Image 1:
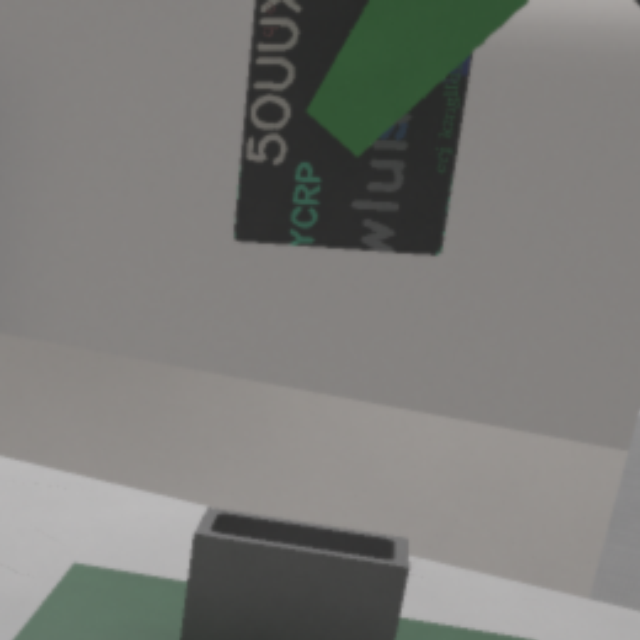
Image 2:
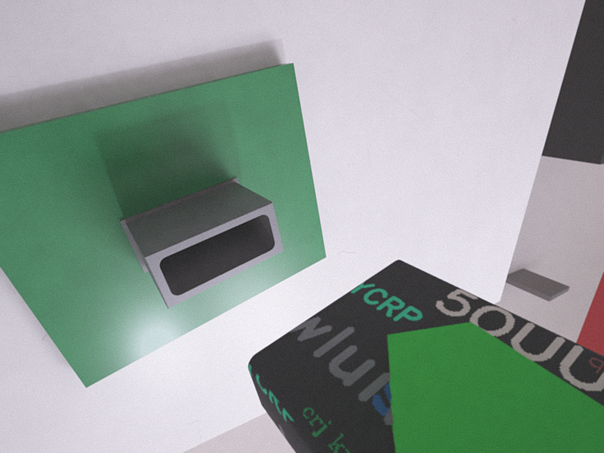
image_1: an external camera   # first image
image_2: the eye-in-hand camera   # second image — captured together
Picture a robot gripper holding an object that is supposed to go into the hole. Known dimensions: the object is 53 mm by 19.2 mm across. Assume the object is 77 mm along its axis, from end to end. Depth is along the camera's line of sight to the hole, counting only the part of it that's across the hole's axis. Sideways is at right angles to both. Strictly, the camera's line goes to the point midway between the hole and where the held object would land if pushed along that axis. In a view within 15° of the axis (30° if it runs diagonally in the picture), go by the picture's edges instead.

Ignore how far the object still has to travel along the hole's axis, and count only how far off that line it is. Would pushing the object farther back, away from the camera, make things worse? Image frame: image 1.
No
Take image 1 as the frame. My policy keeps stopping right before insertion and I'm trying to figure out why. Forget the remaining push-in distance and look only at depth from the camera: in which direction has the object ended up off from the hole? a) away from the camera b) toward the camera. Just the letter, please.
b
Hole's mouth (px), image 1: (303, 535)
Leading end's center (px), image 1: (336, 246)
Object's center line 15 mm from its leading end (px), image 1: (343, 185)
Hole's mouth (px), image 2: (222, 253)
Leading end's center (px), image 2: (336, 327)
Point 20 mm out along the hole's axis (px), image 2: (240, 271)
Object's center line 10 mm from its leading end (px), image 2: (362, 347)
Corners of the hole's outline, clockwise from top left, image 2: (156, 260), (267, 212), (276, 247), (173, 298)
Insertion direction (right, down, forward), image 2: [-0.55, -0.32, 0.77]
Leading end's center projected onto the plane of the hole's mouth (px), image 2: (221, 228)
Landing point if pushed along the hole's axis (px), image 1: (288, 546)
